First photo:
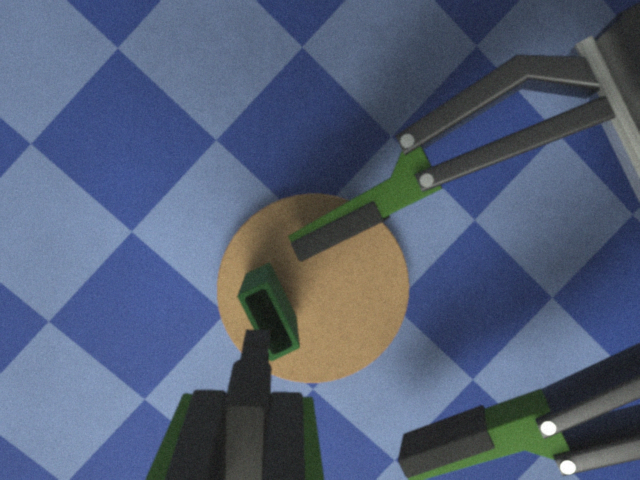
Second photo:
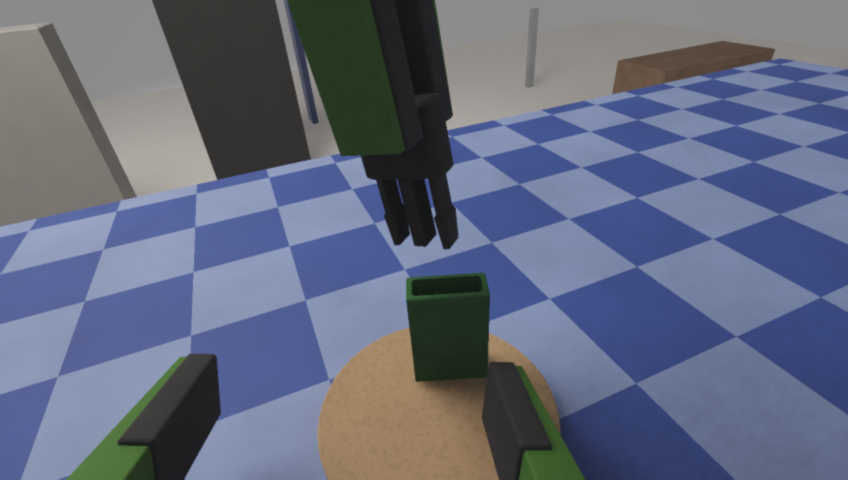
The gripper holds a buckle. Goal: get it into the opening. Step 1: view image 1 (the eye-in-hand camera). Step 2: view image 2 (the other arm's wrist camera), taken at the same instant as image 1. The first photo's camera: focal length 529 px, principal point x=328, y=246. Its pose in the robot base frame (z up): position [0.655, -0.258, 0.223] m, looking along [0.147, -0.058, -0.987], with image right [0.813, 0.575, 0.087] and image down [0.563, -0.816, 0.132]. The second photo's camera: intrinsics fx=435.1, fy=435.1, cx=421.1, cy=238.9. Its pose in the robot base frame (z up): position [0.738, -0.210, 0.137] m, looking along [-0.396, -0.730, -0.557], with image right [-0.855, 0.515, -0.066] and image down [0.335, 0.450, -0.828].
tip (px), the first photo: x=256, y=358
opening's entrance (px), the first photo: x=268, y=322
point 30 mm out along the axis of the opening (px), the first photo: x=266, y=350
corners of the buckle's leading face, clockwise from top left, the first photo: x=245, y=329, x=270, y=330, x=267, y=386, x=244, y=385
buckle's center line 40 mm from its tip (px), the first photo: x=245, y=438
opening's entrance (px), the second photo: x=446, y=285
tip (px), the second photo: x=425, y=241
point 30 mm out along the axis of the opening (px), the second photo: x=443, y=204
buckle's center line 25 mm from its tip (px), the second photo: x=408, y=168
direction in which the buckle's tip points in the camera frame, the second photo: [0.21, 0.86, 0.47]
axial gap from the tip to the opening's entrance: 13 mm
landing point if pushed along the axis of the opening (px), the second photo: x=428, y=273
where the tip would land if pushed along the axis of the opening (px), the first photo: x=258, y=345

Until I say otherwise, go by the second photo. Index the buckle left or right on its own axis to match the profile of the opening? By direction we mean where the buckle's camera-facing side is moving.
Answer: right

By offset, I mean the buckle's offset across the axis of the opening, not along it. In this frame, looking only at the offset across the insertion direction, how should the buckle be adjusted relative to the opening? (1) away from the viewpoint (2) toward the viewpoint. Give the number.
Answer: 2

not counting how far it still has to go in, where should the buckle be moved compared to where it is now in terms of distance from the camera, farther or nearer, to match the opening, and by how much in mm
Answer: nearer, 7 mm

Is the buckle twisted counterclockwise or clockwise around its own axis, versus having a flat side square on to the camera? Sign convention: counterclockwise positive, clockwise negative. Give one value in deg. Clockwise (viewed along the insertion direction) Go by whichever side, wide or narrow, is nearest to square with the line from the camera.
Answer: -33.7
